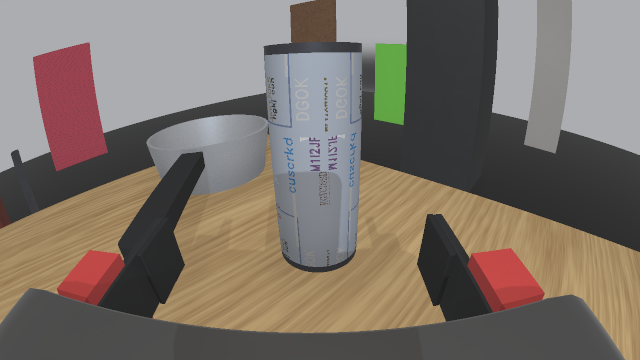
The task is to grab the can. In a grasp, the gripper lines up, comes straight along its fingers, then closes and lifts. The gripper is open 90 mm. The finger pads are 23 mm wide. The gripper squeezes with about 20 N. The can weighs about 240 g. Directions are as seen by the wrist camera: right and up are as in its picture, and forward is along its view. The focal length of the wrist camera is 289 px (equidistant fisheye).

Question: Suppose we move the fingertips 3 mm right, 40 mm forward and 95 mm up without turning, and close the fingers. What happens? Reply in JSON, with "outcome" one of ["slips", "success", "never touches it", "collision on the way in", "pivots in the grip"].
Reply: {"outcome": "success"}
